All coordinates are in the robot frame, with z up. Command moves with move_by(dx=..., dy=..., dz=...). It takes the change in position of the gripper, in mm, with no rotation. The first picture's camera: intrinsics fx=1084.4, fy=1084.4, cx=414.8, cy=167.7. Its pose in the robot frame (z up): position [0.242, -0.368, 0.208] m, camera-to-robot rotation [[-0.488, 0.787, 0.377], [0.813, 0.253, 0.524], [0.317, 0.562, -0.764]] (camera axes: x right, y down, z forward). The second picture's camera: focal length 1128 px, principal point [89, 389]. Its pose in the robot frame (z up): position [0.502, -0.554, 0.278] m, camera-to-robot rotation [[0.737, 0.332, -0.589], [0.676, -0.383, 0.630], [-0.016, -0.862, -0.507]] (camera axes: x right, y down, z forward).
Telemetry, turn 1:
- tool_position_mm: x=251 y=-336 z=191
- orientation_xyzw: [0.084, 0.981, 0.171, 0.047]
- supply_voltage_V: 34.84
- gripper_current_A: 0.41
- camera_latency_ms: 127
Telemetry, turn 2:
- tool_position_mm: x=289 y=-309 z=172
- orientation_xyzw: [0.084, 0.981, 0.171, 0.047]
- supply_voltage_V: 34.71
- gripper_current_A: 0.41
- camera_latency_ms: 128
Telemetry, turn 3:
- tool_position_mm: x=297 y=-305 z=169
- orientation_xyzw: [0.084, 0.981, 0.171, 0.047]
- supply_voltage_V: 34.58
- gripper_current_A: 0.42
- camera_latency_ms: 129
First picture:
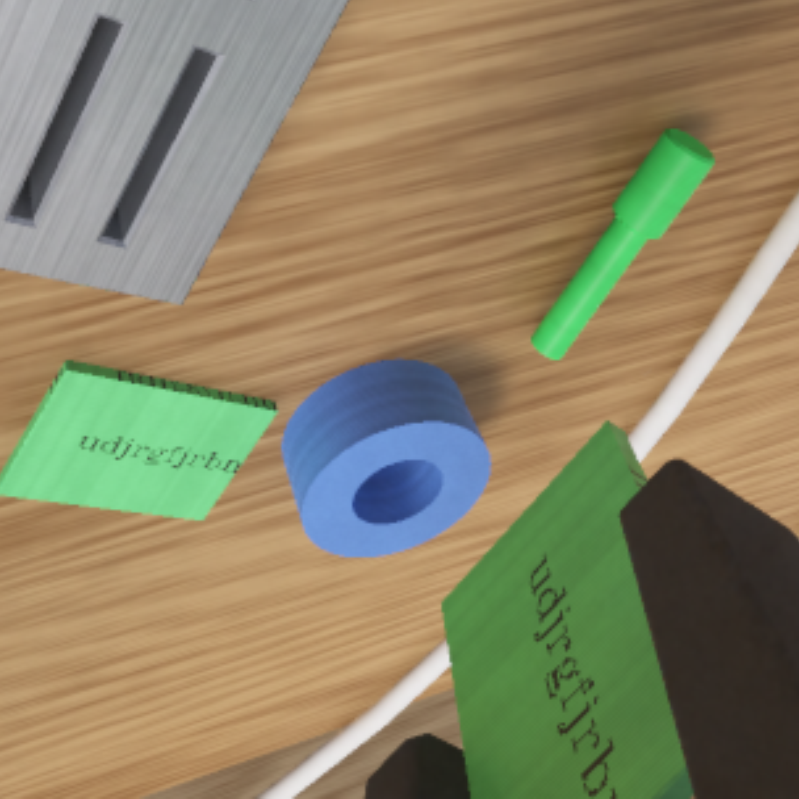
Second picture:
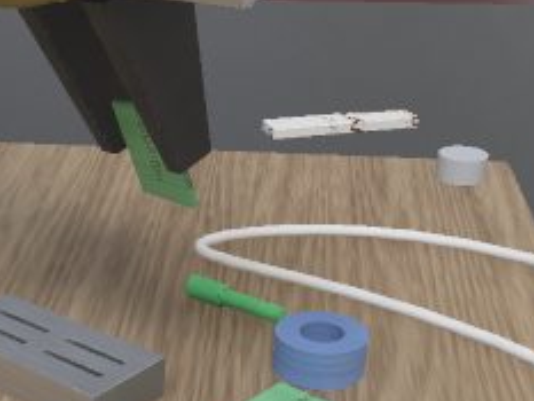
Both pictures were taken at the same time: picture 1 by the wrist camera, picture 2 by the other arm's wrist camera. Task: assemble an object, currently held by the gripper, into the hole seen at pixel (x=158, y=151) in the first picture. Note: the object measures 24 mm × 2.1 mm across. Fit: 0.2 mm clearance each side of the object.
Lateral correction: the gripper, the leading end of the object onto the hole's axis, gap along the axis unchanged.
move_by(dx=-3, dy=-32, dz=0)

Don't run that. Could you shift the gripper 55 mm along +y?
move_by(dx=0, dy=55, dz=0)

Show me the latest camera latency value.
129 ms
